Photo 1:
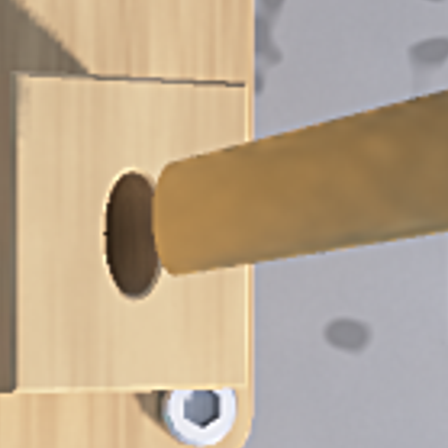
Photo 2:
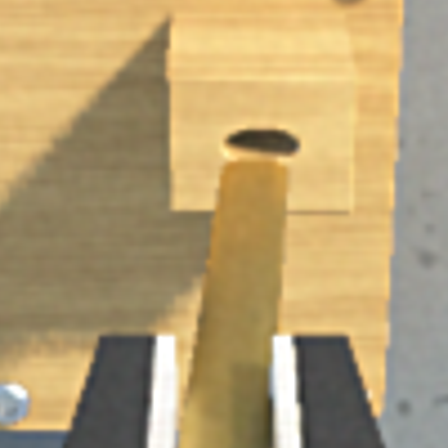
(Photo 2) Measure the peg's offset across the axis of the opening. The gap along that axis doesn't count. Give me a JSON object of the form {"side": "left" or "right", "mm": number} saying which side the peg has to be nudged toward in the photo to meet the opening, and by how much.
{"side": "right", "mm": 0.8}

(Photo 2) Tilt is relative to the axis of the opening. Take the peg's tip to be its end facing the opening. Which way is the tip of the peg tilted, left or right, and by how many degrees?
Right, 3.2 degrees

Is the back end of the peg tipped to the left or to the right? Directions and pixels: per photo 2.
left

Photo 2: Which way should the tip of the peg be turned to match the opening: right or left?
Left
